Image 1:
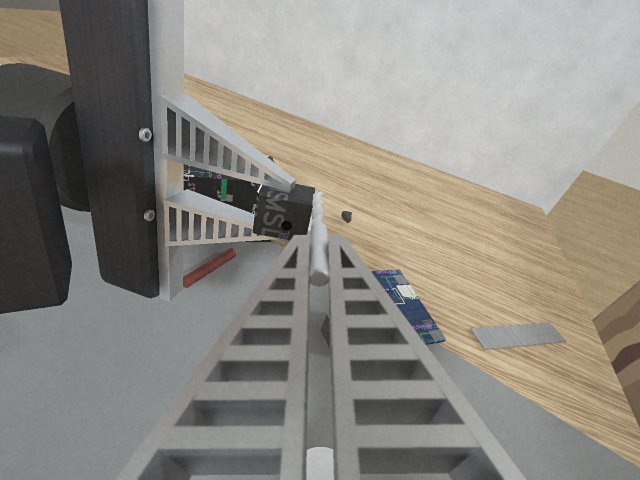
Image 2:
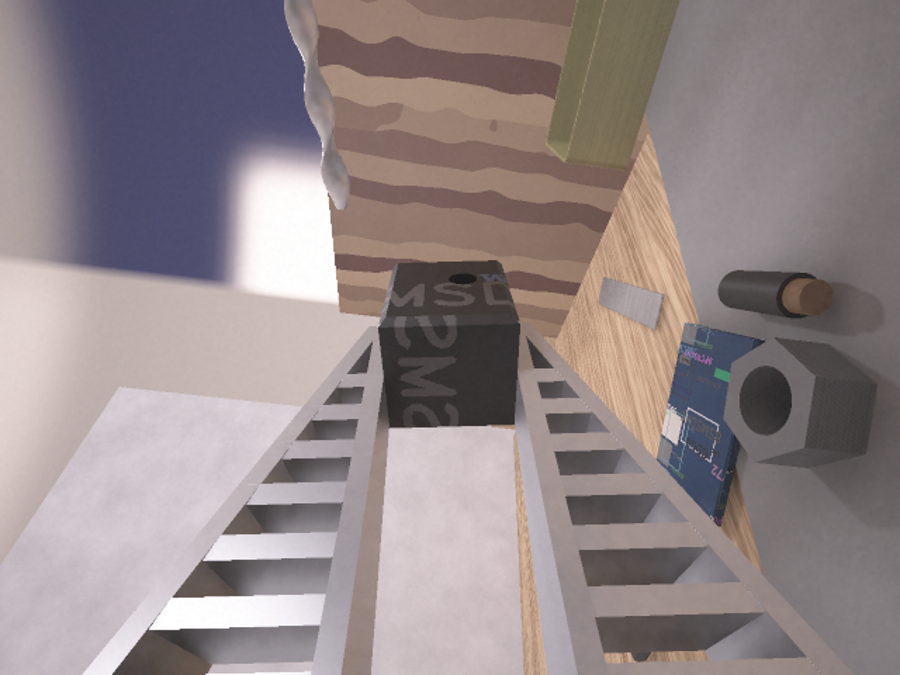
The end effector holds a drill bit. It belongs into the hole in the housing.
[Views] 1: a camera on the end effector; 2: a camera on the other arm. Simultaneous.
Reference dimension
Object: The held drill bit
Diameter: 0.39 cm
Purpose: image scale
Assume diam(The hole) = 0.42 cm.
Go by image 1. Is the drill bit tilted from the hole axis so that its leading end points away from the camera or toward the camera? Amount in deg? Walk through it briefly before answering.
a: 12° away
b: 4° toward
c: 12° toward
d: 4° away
If it were straight, the drill bit would be seen about 21° from end-on
It's seen about 17° from end-on
Its back end leans 21 - 17 = 4° toward the camera, so its leading end points away from the camera
Answer: d
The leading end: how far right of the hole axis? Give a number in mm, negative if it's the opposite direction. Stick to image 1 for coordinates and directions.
9.4
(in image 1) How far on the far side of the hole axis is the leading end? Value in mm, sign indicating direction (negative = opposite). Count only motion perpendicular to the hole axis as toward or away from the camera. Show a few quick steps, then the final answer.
Image 1: leading end at (318, 194), hole at (286, 225)
Image 2: leading end at (341, 207), hole at (462, 278)
Let g be the gap along the axis, d the offset away from image 1's camera, and s the offset to the right in image 1
s ≈ 9.4 mm
In image 1 it looks -12.7 mm out along the axis: 0.46 g + 0.89 d - 0.07 s = -12.7
In image 2 it looks 11.3 mm out along the axis: 0.92 g + 0.02 d + 0.38 s = 11.3
Solving: g = 8.8 mm, d = -18.1 mm
Answer: -18.1
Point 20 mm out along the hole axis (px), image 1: (279, 252)
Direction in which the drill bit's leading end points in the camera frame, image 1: [-0.01, -0.42, 0.91]
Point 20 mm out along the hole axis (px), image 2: (461, 131)
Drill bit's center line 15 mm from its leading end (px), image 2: (318, 98)
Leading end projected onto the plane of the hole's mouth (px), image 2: (349, 261)
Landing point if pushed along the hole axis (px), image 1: (319, 185)
